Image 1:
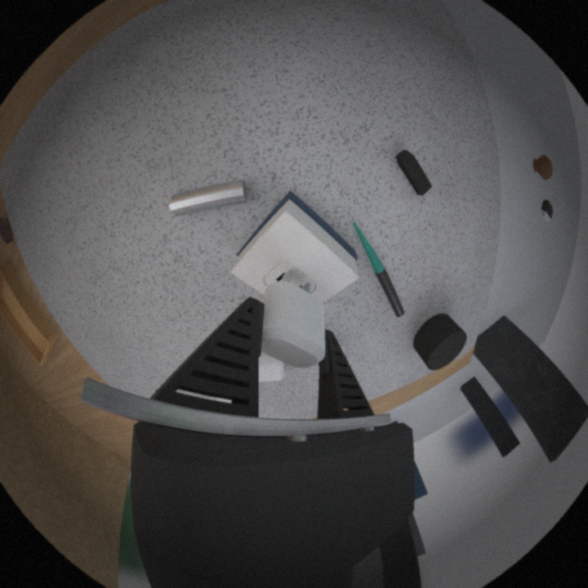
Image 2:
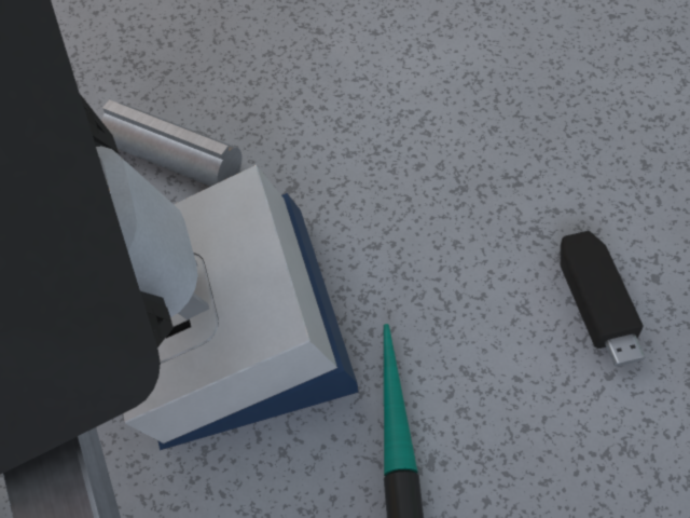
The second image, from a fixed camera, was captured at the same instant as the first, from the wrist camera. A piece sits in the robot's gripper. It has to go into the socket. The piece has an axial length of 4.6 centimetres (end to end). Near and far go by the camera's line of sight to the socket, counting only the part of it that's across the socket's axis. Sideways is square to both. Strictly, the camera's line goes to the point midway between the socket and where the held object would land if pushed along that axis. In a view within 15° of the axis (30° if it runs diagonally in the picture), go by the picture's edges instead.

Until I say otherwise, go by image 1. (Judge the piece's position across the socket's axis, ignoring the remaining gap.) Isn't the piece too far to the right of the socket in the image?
Yes

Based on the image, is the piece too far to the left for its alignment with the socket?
No

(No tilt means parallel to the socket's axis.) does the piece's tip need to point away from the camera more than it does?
yes

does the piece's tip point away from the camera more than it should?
no

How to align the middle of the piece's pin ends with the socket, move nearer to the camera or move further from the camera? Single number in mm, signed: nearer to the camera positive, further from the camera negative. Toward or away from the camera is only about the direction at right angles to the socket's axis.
-6

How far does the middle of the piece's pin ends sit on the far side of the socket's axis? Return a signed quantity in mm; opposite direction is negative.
-6
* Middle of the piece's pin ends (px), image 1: (297, 279)
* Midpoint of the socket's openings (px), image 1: (289, 283)
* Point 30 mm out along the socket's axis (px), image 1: (283, 325)
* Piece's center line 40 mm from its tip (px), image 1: (290, 342)
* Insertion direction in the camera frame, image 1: [0.08, -0.67, 0.74]
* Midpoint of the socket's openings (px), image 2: (173, 307)
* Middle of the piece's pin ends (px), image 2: (192, 290)
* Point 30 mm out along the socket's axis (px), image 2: (105, 254)
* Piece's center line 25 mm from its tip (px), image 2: (137, 248)
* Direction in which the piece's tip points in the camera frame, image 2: [0.35, 0.40, 0.85]
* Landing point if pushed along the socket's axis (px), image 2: (197, 294)
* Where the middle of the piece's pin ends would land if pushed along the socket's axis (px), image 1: (297, 276)

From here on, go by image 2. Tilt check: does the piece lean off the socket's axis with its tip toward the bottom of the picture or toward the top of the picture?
Up

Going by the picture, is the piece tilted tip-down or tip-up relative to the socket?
tip-up

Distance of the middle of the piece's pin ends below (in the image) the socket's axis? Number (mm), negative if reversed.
-6

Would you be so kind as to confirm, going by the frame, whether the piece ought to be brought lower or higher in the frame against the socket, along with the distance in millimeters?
Lower, 6 mm
